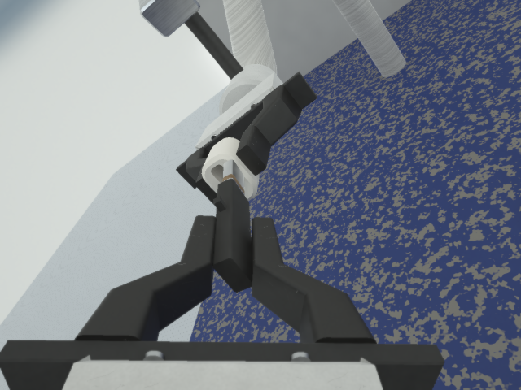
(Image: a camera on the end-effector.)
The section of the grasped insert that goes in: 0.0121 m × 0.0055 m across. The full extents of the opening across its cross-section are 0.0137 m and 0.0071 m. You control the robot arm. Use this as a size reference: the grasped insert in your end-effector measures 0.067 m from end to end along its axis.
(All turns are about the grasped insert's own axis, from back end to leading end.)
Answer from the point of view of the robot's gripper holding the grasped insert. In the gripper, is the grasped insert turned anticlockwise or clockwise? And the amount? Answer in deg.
anticlockwise, 31 degrees
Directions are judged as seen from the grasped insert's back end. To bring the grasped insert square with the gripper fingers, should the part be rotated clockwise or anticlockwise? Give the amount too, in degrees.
clockwise, 31 degrees
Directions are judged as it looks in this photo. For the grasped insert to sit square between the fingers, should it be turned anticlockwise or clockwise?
clockwise
